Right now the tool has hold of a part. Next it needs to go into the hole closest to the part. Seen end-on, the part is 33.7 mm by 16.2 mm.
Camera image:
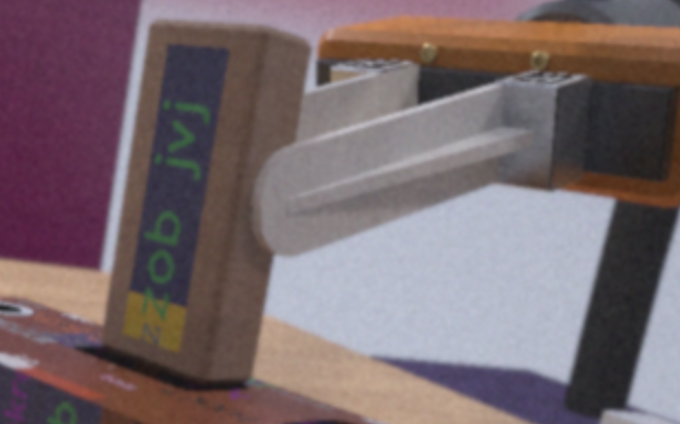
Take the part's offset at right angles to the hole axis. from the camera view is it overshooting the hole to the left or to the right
to the right
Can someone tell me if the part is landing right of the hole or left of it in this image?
It's landing right of it.
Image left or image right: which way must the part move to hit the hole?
Image left
